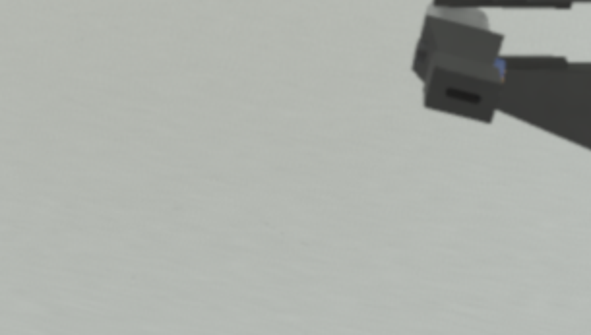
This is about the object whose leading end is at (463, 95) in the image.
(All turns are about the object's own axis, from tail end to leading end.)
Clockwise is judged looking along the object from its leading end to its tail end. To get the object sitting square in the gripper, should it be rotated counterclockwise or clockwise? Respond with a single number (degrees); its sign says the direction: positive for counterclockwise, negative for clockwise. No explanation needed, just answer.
+14

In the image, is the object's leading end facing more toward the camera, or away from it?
toward
